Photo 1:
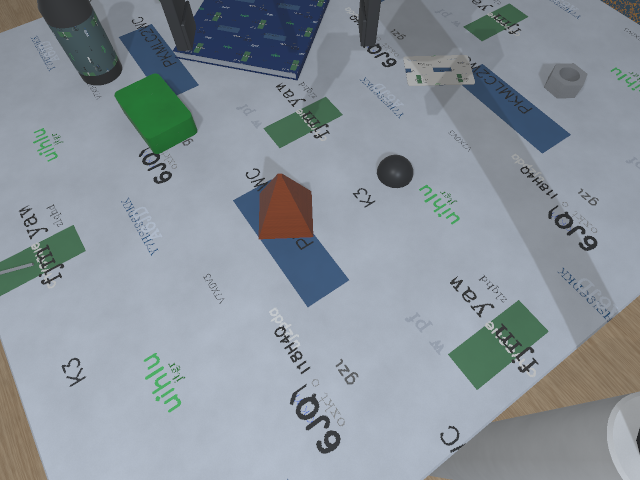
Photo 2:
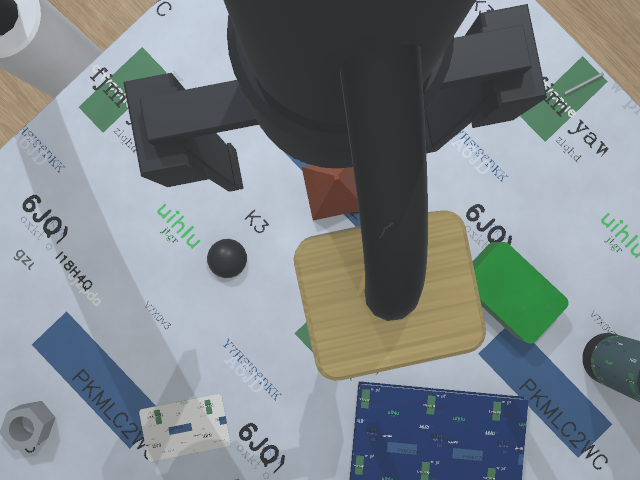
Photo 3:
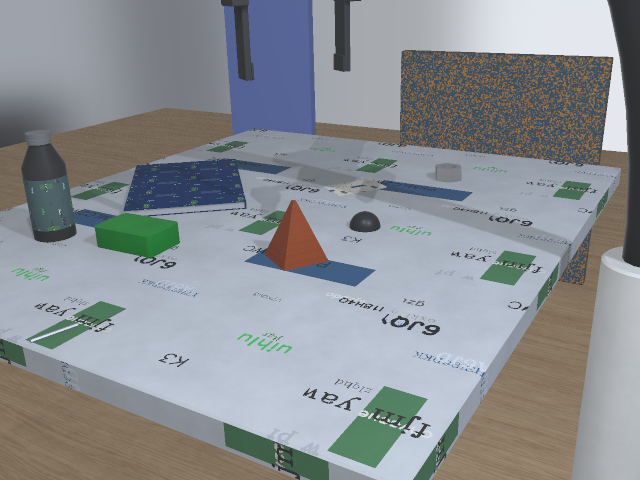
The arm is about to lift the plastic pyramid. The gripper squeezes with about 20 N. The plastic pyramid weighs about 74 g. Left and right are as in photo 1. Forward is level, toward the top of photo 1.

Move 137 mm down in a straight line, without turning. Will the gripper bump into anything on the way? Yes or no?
No
